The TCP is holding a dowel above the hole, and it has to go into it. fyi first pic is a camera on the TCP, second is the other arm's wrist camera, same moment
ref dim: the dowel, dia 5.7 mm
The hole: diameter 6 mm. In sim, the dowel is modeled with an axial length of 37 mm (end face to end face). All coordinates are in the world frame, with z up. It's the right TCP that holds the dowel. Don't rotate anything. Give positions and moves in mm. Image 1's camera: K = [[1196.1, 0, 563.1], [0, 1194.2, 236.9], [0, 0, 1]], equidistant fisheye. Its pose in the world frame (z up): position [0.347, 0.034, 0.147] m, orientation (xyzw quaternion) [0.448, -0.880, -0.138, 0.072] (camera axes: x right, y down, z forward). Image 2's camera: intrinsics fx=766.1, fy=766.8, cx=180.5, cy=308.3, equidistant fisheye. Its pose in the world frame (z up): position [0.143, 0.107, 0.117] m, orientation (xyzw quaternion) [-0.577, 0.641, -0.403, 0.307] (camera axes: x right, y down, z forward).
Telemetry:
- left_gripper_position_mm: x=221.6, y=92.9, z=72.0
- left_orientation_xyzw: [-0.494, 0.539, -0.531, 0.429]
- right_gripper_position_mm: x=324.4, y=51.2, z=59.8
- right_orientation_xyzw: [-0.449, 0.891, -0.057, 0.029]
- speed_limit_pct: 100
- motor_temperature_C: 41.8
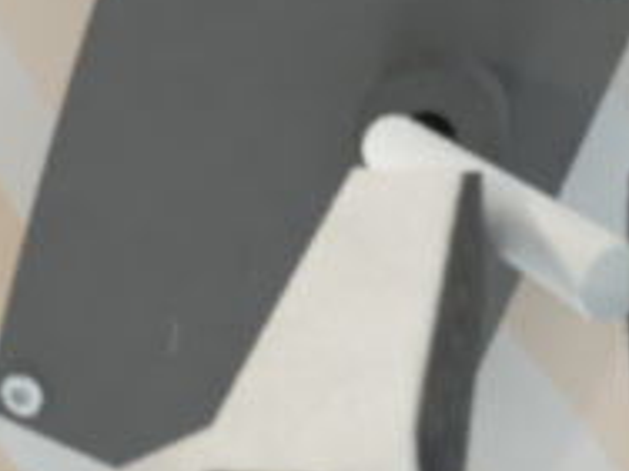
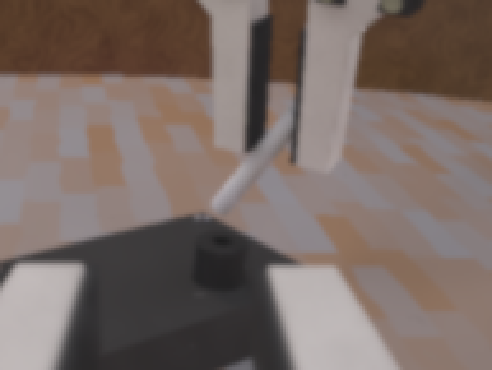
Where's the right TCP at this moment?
x=324.4, y=51.2, z=59.8

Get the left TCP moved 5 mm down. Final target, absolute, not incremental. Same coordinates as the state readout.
x=221.6, y=92.9, z=67.0
